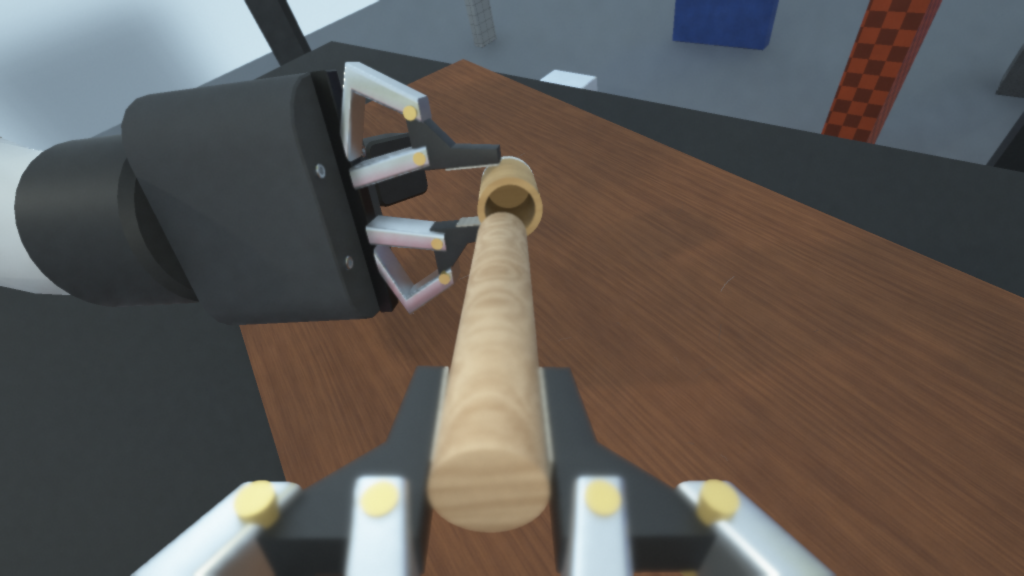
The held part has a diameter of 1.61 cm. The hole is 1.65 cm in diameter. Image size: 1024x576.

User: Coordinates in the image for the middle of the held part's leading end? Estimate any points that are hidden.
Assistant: x=502, y=235

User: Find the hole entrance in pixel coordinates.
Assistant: x=510, y=210

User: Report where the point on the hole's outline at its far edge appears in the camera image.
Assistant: x=511, y=234

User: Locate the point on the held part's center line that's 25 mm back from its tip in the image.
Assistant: x=500, y=267

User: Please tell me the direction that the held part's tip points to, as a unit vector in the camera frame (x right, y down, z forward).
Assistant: [0.00, -0.45, 0.89]

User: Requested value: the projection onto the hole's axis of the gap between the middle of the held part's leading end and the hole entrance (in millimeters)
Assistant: 1

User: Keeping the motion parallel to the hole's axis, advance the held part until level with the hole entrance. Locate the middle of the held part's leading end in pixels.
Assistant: x=502, y=235

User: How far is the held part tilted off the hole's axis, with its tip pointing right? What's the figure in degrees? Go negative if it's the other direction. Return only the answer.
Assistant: +1.5

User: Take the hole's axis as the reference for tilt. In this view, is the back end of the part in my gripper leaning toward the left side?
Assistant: Yes

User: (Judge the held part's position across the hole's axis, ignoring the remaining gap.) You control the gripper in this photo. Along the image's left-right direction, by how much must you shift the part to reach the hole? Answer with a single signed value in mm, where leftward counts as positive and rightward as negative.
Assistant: -3 mm

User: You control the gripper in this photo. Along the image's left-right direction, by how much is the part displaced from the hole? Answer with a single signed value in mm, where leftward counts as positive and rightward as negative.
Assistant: +3 mm

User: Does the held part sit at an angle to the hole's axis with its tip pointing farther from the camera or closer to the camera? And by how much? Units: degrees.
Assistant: 0.1 degrees farther

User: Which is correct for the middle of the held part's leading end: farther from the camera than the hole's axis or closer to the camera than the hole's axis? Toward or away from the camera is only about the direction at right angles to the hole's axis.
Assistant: farther

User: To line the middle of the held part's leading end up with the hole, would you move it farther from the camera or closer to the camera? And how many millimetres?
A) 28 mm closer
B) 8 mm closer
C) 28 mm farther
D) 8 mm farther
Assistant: B
